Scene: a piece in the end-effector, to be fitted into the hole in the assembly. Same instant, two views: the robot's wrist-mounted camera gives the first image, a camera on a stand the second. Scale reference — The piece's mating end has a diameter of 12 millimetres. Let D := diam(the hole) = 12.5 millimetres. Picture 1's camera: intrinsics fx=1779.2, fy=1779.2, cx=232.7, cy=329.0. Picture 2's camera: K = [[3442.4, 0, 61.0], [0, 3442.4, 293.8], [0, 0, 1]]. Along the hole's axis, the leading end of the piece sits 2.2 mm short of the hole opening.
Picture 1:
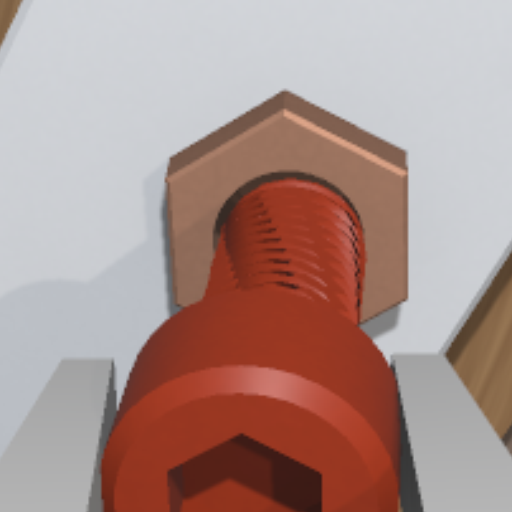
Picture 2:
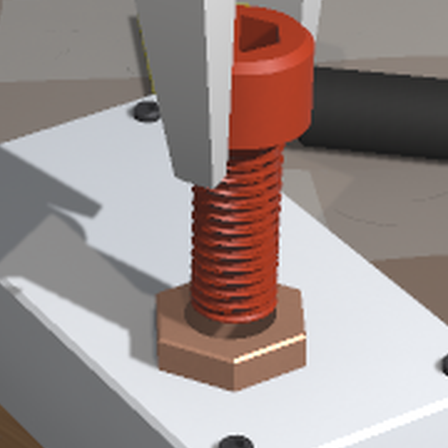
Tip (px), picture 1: (293, 244)
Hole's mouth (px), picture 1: (288, 241)
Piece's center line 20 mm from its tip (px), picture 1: (273, 358)
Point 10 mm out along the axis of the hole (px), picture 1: (285, 294)
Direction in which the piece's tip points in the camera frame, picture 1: [0.10, -0.45, 0.89]
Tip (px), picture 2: (233, 302)
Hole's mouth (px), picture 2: (230, 313)
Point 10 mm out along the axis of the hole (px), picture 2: (230, 250)
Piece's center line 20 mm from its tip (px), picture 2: (237, 171)
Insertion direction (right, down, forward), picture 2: [0.03, 0.83, 0.55]
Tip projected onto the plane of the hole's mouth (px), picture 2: (233, 316)
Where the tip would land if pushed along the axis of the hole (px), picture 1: (294, 233)
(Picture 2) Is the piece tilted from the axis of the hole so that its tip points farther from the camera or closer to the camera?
Closer
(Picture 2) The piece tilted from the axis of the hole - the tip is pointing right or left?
Left
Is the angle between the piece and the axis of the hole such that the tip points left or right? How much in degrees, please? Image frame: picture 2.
2° left
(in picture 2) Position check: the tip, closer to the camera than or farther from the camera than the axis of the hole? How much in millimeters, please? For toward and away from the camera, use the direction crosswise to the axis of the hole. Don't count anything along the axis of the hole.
0.8 mm closer
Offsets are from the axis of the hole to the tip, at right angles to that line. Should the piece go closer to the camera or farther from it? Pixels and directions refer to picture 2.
Farther
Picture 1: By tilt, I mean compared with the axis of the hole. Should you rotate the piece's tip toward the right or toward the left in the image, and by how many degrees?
Toward the left, 3°
